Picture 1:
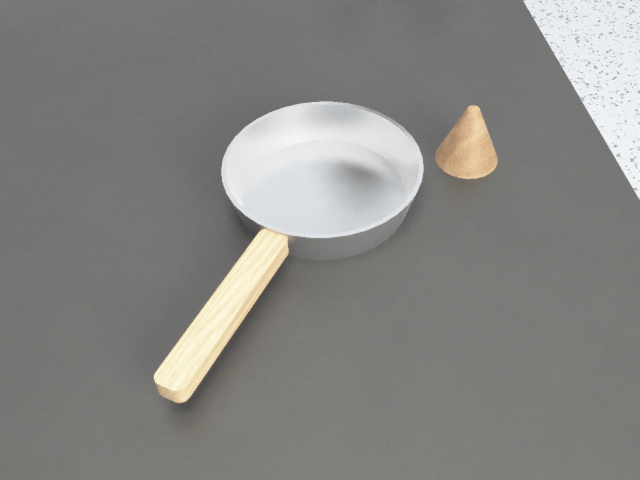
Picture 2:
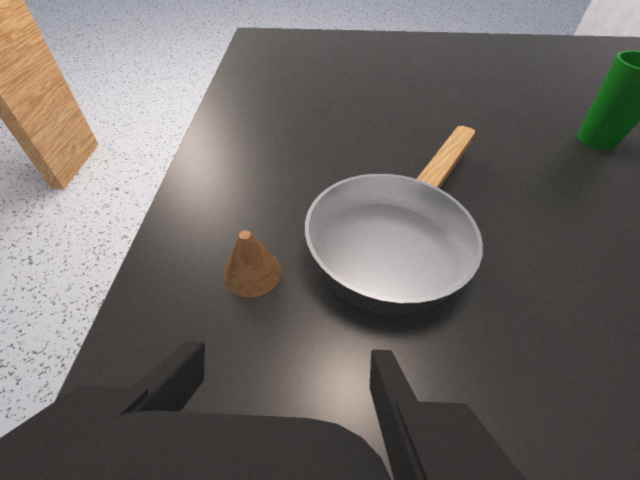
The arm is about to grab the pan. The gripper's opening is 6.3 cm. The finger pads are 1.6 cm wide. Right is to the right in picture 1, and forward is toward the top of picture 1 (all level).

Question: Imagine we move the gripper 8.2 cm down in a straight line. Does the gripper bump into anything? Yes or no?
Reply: No
